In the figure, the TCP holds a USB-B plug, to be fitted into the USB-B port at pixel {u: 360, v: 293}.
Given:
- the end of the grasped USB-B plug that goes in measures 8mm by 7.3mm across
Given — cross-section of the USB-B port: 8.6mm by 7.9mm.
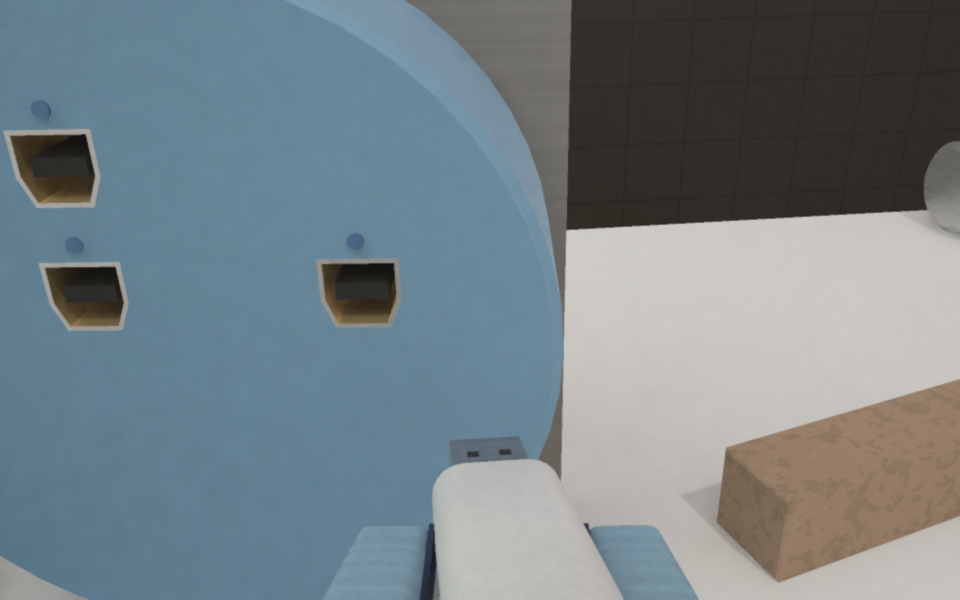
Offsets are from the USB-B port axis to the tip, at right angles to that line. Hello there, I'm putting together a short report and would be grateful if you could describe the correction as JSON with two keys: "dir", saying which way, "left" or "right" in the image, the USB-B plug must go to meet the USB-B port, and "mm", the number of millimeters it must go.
{"dir": "left", "mm": 18}
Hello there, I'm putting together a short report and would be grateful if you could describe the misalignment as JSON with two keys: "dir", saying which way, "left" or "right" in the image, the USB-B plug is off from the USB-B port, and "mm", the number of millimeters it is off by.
{"dir": "right", "mm": 18}
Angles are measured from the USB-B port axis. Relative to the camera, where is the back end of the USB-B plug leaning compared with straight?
Toward the camera
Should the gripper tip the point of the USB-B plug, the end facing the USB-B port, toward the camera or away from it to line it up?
Toward the camera
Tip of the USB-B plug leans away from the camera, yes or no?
Yes
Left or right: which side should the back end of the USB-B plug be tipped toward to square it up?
Left
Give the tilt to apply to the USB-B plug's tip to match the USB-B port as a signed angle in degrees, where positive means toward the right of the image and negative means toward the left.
+4°
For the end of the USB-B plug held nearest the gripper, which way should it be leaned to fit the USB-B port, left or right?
left
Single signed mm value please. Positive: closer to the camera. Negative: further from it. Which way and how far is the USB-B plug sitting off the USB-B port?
-14
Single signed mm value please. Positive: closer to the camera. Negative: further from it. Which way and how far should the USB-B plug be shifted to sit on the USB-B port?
14
